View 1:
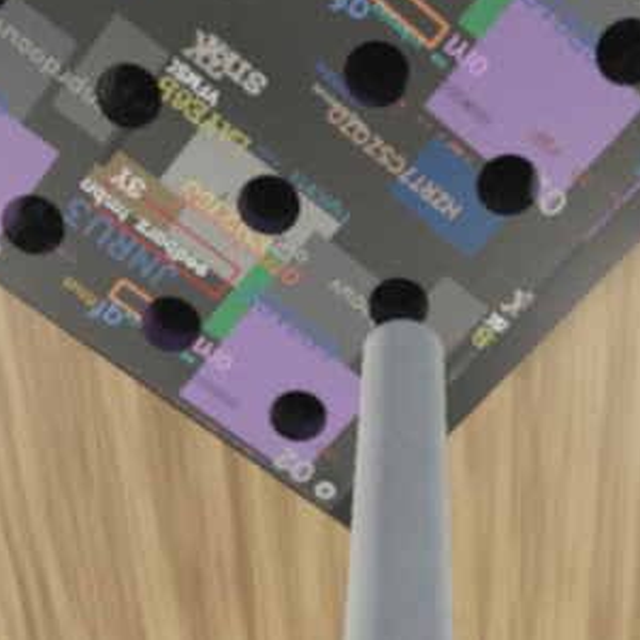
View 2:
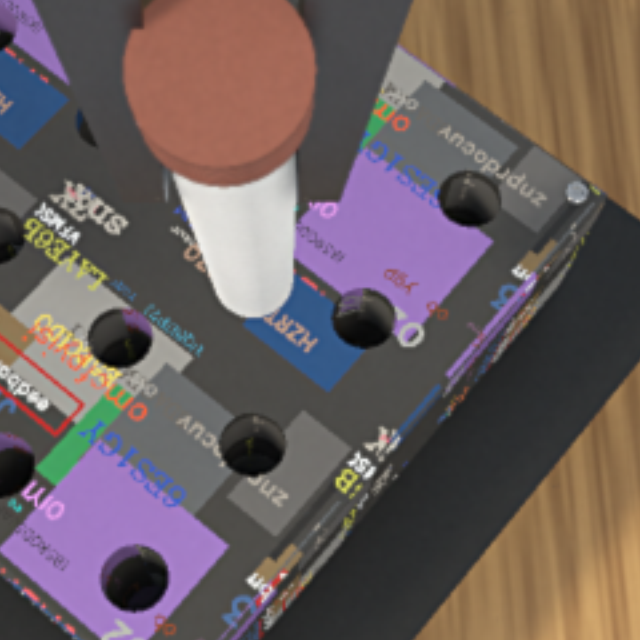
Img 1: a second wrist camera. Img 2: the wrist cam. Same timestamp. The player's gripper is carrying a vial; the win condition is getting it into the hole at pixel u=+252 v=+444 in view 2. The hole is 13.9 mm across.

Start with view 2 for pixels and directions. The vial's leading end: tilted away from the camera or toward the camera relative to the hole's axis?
Away
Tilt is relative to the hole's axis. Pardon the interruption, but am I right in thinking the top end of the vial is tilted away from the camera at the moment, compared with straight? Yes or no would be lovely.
No
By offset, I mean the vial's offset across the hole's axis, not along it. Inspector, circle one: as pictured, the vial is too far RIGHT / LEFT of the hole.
Right
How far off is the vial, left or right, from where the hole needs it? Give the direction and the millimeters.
1.1 mm right
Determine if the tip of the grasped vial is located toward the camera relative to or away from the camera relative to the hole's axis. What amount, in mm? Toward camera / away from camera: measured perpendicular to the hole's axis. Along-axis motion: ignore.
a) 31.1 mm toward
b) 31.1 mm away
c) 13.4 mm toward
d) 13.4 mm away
d
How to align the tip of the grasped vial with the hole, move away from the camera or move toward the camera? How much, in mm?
Toward, 13.4 mm
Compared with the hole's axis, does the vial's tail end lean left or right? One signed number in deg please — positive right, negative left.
-1.4
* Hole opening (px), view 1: (398, 305)
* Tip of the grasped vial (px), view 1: (403, 347)
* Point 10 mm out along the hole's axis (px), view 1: (398, 323)
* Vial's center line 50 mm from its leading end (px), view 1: (399, 602)
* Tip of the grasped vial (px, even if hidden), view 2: (253, 278)
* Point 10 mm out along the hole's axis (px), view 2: (252, 429)
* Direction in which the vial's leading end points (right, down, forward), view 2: [0.02, -0.02, 1.00]
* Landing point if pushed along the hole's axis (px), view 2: (256, 383)
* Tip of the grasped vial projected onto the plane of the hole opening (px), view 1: (401, 249)
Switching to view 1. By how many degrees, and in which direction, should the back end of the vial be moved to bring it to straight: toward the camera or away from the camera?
15.4°, toward the camera
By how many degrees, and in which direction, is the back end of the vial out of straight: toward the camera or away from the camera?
15.4°, away from the camera
